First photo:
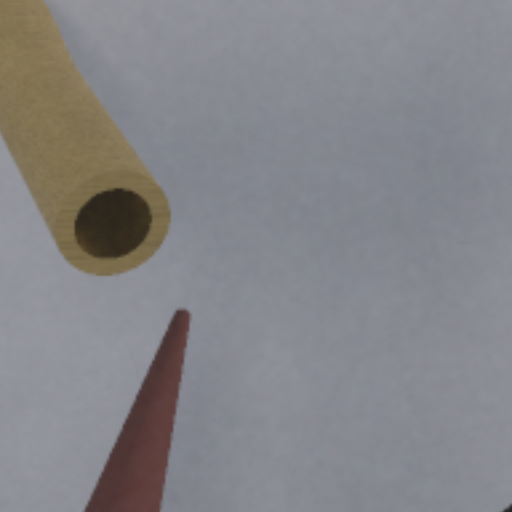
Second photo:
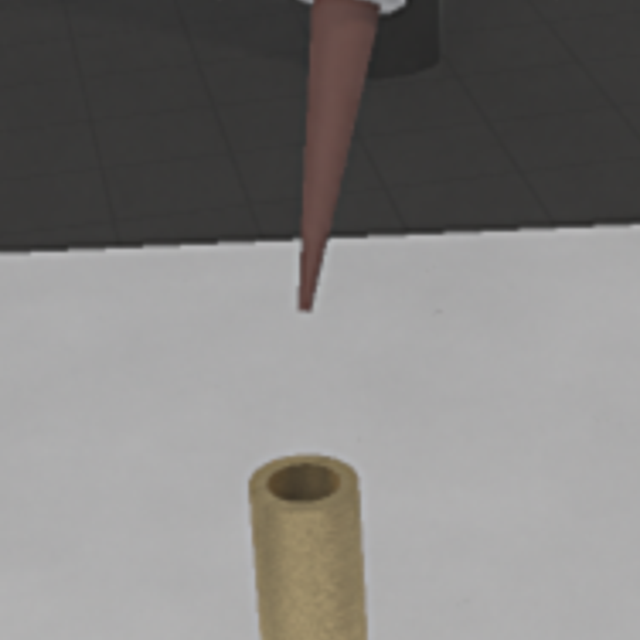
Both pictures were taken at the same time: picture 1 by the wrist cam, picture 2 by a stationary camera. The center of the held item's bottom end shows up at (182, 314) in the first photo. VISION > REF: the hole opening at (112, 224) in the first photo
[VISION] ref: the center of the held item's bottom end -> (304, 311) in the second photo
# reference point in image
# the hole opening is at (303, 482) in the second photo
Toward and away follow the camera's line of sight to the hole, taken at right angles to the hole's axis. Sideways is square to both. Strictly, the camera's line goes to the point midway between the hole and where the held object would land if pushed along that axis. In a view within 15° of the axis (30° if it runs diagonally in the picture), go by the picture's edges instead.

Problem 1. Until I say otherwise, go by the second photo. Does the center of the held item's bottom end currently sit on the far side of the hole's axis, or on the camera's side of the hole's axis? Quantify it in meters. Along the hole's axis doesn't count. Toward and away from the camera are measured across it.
Camera's side, 0.0022 m

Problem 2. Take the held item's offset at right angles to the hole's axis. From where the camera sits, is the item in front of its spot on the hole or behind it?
in front

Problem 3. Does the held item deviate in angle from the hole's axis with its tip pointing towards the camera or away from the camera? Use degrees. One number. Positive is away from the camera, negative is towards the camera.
-29.0
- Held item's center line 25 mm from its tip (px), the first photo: (133, 477)
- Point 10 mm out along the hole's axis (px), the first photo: (134, 259)
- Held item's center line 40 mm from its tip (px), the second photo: (343, 24)
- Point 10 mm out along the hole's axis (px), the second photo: (299, 421)
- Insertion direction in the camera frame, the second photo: [0.09, 0.91, 0.41]
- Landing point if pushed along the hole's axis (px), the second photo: (315, 490)
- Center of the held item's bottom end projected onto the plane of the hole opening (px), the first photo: (115, 206)

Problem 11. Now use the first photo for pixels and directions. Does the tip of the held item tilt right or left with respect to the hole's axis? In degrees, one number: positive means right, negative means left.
30.9

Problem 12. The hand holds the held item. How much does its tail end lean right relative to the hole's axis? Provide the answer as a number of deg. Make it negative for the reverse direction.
-30.9
